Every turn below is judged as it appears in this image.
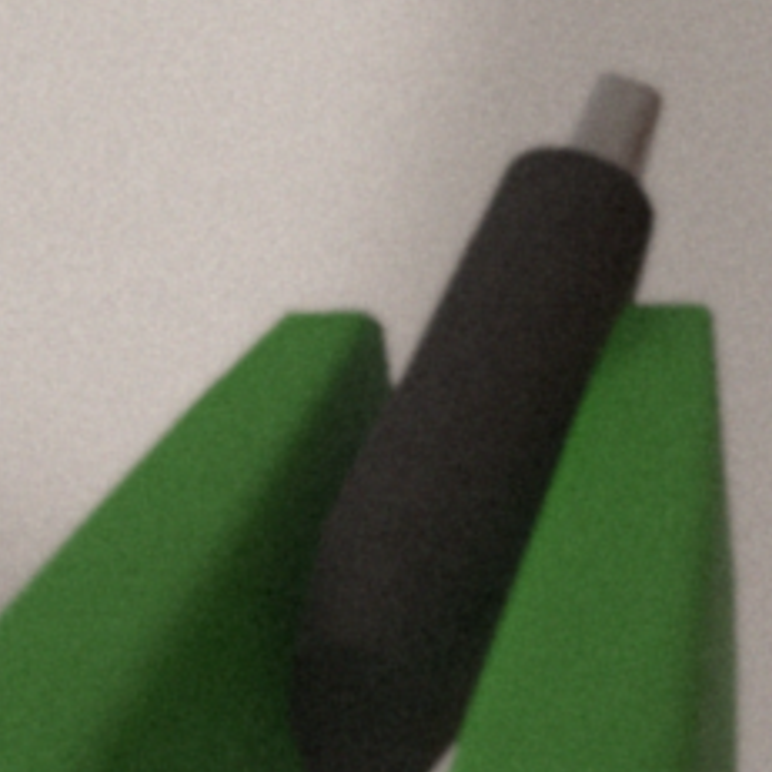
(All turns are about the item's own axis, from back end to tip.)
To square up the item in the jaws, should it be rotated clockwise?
No
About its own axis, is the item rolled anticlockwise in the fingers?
No
